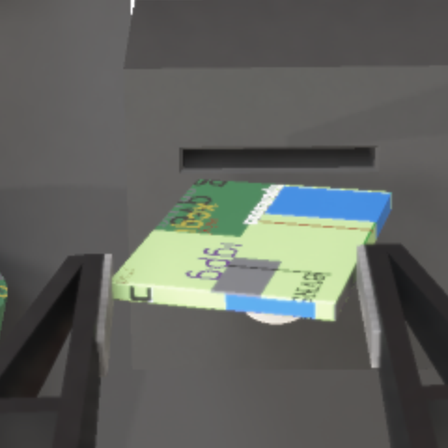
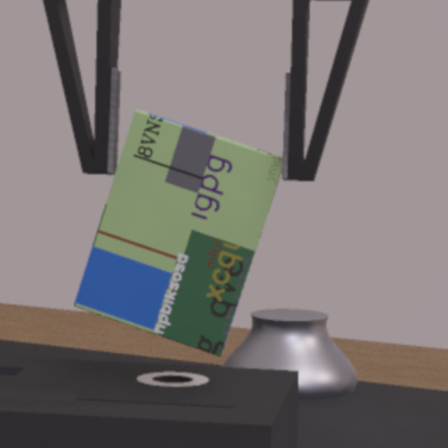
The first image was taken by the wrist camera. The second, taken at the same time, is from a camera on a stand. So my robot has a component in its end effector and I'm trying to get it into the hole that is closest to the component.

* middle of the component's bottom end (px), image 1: [293, 193]
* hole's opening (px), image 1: [279, 159]
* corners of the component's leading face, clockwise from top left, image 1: [198, 178], [392, 191], [391, 208], [199, 194]
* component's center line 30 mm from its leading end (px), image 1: [225, 293]
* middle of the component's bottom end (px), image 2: [147, 330]
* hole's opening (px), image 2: [153, 401]
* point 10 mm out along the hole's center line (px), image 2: [154, 337]
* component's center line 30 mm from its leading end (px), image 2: [206, 146]
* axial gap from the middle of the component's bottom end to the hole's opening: 11.0 mm
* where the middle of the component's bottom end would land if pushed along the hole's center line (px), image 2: [146, 400]
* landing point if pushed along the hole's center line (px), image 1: [288, 160]
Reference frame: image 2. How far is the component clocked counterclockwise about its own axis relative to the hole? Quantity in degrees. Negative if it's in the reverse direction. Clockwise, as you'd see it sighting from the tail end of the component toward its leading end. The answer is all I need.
+2.0
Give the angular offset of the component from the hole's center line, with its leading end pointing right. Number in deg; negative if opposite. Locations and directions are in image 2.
-16.5
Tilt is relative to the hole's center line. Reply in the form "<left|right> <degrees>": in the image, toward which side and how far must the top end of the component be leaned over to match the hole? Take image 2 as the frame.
left 16.5
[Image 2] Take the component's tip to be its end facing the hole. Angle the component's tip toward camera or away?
toward
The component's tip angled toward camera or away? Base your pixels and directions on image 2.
away
